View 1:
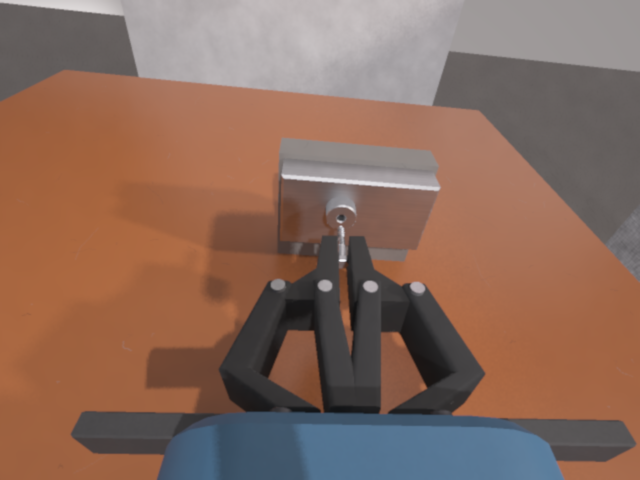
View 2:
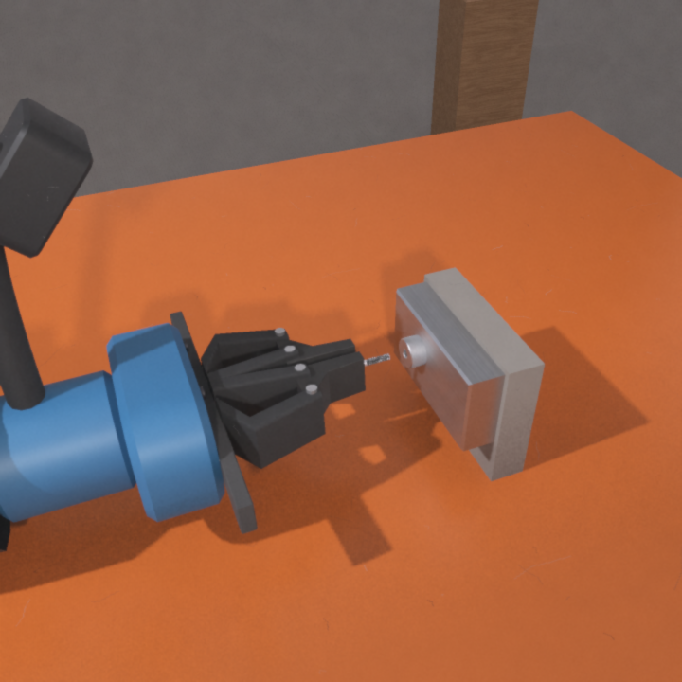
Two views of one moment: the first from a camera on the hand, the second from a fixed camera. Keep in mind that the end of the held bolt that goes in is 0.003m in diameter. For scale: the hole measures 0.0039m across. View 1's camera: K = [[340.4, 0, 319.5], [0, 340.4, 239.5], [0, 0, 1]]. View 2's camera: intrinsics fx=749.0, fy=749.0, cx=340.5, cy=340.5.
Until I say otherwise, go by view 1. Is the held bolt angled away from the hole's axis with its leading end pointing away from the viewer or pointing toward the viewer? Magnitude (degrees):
1° toward
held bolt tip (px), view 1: (340, 228)
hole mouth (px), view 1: (341, 218)
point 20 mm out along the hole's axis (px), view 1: (343, 248)
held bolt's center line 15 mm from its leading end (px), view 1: (341, 252)
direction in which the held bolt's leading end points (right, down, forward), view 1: [0.01, -0.67, 0.74]
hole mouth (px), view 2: (404, 353)
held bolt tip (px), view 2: (388, 356)
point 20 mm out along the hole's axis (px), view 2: (363, 364)
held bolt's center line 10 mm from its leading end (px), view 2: (368, 362)
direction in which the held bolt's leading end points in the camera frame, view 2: [0.94, -0.24, 0.26]
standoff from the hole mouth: 7.5 mm
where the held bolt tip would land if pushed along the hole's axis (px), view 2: (404, 352)
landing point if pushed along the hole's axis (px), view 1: (339, 218)
